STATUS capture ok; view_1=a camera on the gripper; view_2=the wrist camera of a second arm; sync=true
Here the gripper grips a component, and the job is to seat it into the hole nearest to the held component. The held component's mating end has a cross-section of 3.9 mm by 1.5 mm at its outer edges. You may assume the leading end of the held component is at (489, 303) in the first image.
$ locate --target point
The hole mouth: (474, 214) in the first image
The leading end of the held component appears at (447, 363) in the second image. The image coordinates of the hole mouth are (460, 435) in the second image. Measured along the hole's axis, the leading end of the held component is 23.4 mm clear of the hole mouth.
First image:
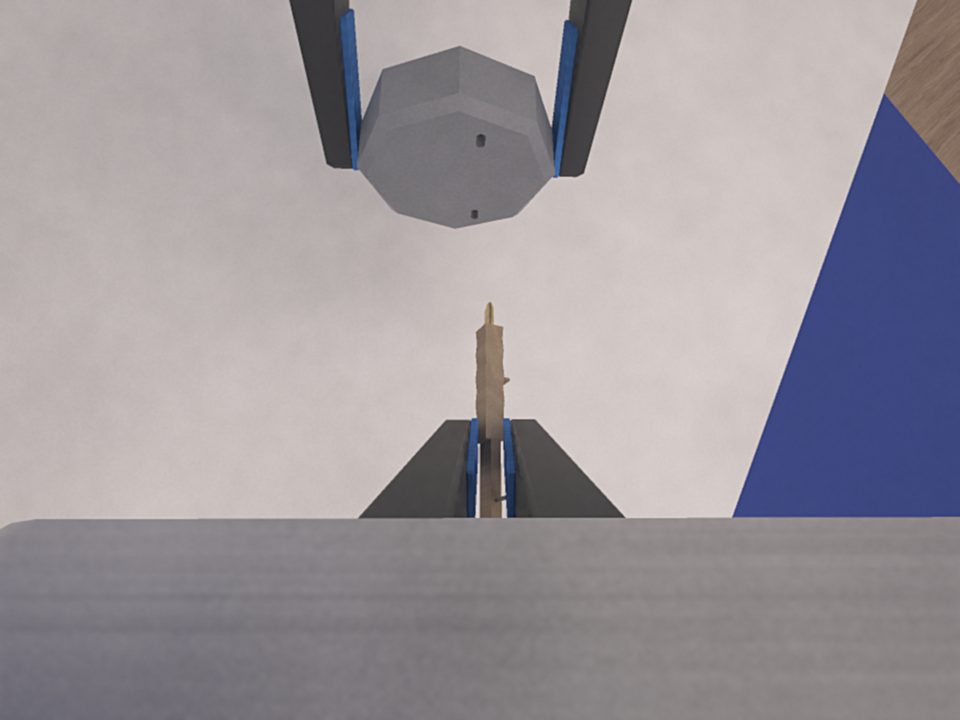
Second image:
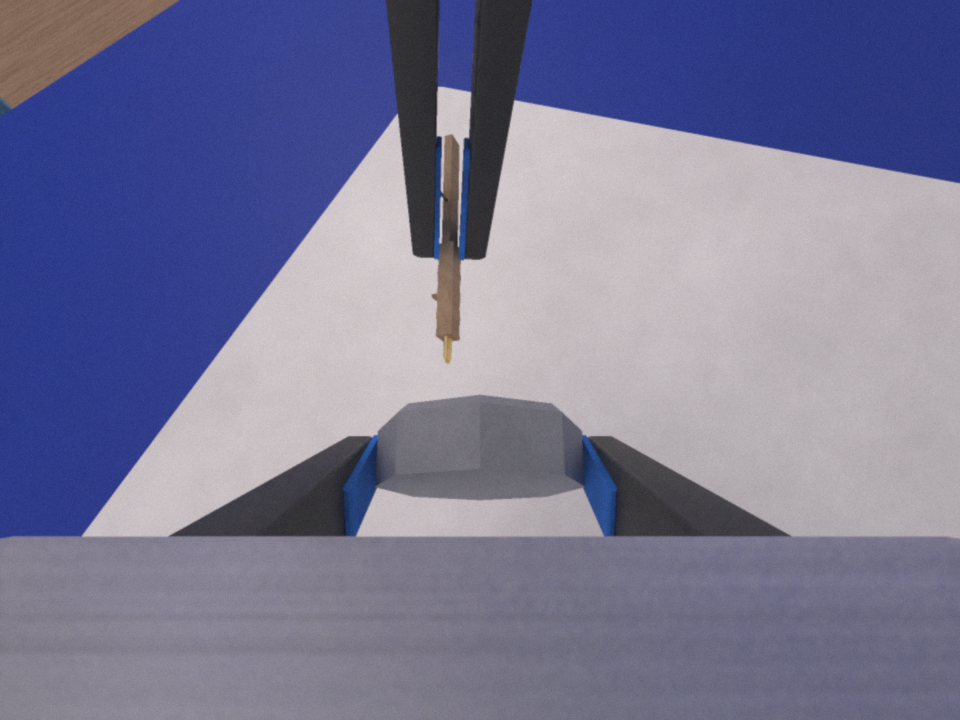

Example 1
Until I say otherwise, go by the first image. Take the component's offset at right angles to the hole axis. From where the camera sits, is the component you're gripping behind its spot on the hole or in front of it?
Behind
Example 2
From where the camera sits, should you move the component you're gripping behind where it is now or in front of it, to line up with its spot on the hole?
In front
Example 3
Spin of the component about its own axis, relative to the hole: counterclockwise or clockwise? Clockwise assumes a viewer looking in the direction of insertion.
clockwise
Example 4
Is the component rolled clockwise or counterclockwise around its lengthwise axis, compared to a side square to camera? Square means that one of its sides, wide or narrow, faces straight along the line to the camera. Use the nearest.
clockwise
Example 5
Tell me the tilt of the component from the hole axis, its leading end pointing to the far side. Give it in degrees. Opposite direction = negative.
2
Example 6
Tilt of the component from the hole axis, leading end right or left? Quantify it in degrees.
0 degrees
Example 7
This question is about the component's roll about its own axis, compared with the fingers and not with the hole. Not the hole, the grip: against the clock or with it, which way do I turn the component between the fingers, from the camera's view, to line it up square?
against
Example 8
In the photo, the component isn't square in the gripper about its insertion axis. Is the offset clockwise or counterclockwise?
Clockwise
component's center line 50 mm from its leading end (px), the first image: (490, 487)
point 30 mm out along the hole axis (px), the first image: (474, 313)
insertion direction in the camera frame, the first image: [0.00, -0.93, 0.36]
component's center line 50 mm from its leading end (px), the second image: (450, 215)
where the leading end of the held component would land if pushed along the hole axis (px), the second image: (445, 441)
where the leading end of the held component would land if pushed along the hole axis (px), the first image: (488, 230)
